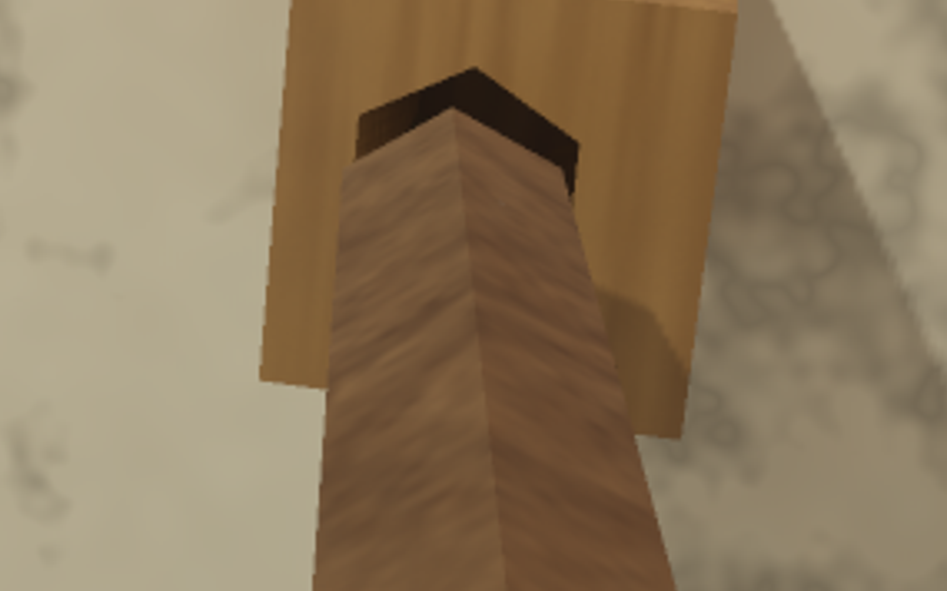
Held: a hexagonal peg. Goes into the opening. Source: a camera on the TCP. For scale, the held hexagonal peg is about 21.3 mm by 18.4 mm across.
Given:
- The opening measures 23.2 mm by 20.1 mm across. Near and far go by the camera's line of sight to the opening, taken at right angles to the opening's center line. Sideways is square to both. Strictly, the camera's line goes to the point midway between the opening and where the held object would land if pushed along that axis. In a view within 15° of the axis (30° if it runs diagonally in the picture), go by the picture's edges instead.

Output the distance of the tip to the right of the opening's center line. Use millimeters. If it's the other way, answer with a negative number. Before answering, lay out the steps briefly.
Tip at x=451, y=229, opening at x=462, y=190
Gap along the axis ≈ 13.0 mm
Pushed straight in, it lands at x=468, y=188
Its miss has a component of 5.0 px right
Scale that way ≈ 11.08 px/mm
Offset = 5.0 / 11.08 = 0.5 mm
Answer: 0.5
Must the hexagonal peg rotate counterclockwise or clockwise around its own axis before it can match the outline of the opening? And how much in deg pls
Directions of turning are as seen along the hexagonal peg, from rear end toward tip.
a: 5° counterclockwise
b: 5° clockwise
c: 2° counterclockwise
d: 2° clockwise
b
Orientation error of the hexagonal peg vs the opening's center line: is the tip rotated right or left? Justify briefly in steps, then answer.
Tip at x=451, y=229
50 mm back along its center line: x=473, y=468
If it were straight, that would be at x=358, y=455
The difference has a component of 110.7 px right
At about 15.89 px/mm, that's 110.7 / 15.89 = 7.0 mm
Its rear end leans asin(7.0 / 50) = 8° that way, so its tip points left
Answer: left
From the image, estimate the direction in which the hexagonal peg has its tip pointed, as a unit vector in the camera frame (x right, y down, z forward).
[0.00, -0.24, 0.97]
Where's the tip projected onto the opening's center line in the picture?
x=444, y=231
